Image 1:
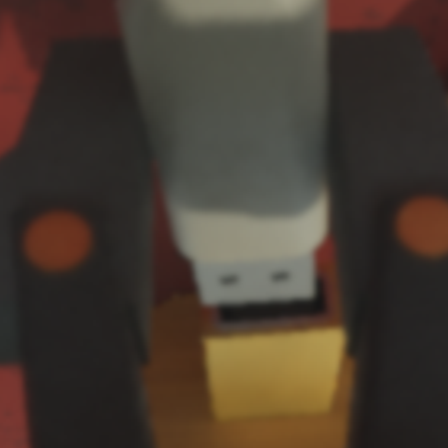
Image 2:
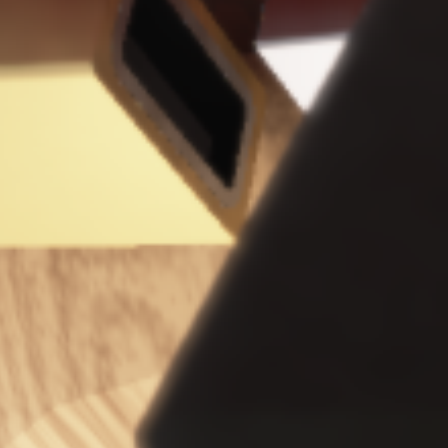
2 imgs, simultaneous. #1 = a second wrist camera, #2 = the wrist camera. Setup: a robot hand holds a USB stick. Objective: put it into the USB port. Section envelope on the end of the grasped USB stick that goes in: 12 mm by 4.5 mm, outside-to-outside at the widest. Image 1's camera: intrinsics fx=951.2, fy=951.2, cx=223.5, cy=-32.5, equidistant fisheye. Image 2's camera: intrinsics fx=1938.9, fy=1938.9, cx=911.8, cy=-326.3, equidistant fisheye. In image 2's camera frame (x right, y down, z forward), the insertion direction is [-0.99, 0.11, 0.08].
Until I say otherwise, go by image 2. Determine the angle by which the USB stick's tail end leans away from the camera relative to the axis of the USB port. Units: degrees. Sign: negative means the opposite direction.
-2.7
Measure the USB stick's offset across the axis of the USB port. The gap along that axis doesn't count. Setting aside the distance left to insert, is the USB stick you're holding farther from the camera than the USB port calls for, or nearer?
Nearer
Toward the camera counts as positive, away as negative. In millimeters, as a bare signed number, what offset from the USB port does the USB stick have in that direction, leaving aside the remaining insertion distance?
2
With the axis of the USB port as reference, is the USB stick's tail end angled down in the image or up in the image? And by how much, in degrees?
Up, 1.6°
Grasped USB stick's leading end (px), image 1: (256,283)
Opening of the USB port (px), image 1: (272,300)
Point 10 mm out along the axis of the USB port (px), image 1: (273,260)
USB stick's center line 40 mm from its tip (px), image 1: (227,45)
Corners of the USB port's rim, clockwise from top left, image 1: (216,285), (323,276), (328,314), (219,324)
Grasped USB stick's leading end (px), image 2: (317,82)
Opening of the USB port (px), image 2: (186,83)
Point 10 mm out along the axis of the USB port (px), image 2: (378,72)
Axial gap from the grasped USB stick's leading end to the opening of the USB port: 8 mm
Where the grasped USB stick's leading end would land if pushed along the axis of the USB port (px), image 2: (163,90)
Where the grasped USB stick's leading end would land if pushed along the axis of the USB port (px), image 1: (256,313)
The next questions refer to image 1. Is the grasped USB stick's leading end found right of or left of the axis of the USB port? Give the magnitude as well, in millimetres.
Left, 2 mm
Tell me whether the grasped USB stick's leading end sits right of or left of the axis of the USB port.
Left
